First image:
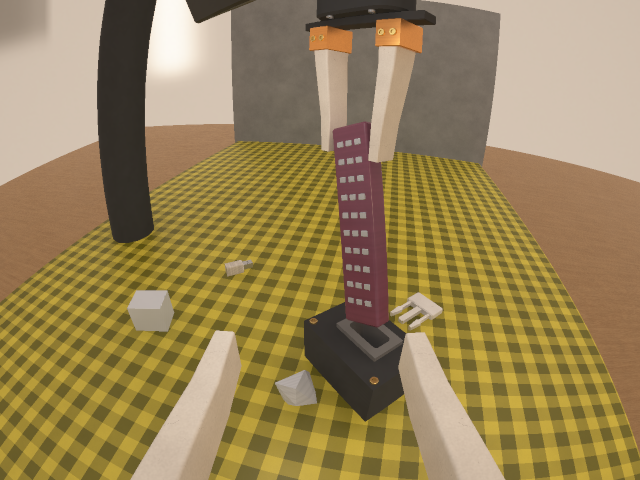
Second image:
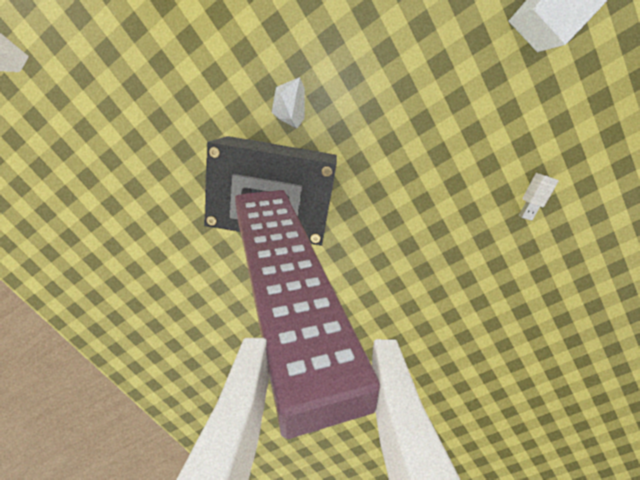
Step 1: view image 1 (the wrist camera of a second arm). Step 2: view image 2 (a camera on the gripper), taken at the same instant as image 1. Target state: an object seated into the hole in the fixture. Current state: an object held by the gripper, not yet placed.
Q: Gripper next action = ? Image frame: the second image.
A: Swing the object's tail end 19.6 degrees left and 11.1 degrees toward the top of the picture, pivoting on its leading end. Roll it 9.8 degrees clockwise, as seen from its tail end. Shift the object 0.8 mm left and 4.3 mm toward the bottom of the picture. Then slide it straight in.
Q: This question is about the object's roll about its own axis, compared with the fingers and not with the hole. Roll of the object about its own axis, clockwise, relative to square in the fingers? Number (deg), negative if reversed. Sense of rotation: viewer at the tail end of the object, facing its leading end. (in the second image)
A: +0.5
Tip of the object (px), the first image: (367, 321)
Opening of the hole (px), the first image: (369, 332)
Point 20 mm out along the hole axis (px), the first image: (372, 312)
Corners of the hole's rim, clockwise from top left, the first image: (348, 324), (363, 316), (391, 339), (375, 349)
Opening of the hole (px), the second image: (264, 202)
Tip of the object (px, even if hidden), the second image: (260, 202)
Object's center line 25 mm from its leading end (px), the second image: (267, 222)
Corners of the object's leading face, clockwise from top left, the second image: (236, 196), (282, 190), (283, 208), (239, 213)
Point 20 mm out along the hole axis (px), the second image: (257, 211)
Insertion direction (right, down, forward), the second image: [0.05, -0.37, 0.93]
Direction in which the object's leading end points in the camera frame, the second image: [-0.29, -0.53, 0.80]
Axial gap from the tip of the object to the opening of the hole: 14.0 mm
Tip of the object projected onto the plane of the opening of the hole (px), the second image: (265, 196)
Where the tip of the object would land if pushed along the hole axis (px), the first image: (365, 334)
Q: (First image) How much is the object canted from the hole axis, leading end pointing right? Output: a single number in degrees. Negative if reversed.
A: +10.2
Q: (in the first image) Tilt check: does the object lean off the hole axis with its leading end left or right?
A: Right
